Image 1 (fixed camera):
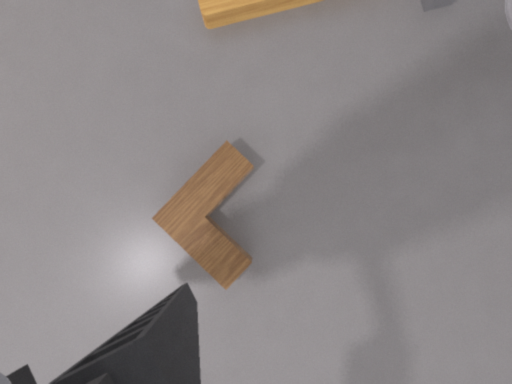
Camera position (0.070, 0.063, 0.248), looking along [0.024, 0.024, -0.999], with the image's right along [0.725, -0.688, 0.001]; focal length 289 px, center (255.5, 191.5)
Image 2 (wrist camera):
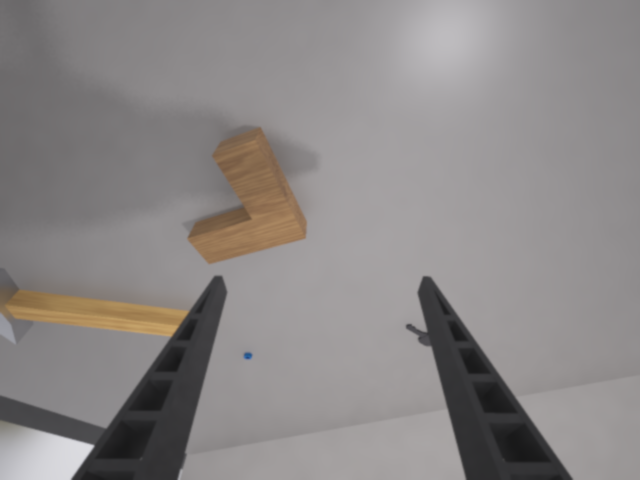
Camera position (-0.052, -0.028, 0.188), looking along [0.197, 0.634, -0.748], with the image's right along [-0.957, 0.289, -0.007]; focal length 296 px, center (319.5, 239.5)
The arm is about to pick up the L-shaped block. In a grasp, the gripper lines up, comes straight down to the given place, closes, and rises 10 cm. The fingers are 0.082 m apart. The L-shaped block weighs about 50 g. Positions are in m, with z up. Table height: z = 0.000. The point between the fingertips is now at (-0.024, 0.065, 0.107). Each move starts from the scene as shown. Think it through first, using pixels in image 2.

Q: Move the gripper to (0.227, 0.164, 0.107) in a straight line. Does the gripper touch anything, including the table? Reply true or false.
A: Path of the gripper's tip: (322, 284) to (56, 418)
Height above the table: 0.107 m to 0.107 m
Nothing is in the way.
Answer: false

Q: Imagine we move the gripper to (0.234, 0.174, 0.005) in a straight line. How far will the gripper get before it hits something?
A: Path of the gripper's tip: (322, 284) to (122, 317)
Height above the table: 0.107 m to 0.005 m
After 0.259 m, a finger hits the hammer at (92, 318).
Answer: About 0.259 m

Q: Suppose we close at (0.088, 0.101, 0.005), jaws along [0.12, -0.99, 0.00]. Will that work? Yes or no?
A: Open fingertips: (171, 202) and (234, 271)
Their height above the table: 0.005 m
Way in: clear.
The fingers overlap it by 0.016 m from their tips.
Width at the pads: 0.028 m
Once gripped, the pads press on it head-on.
Weight: about 50 g
Center of mass: (251, 211), 0.054 m horizontally from the middle of where it's gripped
The pads can hold that.
Answer: Yes

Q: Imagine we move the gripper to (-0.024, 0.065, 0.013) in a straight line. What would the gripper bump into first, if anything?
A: Path of the gripper's tip: (322, 284) to (322, 173)
Height above the table: 0.107 m to 0.013 m
After 0.087 m, a finger hits the L-shaped block at (257, 171).
Answer: The L-shaped block

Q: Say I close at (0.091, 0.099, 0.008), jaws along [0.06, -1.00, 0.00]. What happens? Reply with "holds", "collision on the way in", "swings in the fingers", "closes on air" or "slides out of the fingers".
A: Open fingertips: (166, 202) and (227, 273)
Their height above the table: 0.008 m
Way in: clear.
The fingers overlap it by 0.013 m from their tips.
Width at the pads: 0.028 m
Once gripped, the pads press on it head-on.
Weight: about 50 g
Center of mass: (251, 211), 0.055 m horizontally from the middle of where it's gripped
The pads can hold that.
Answer: holds
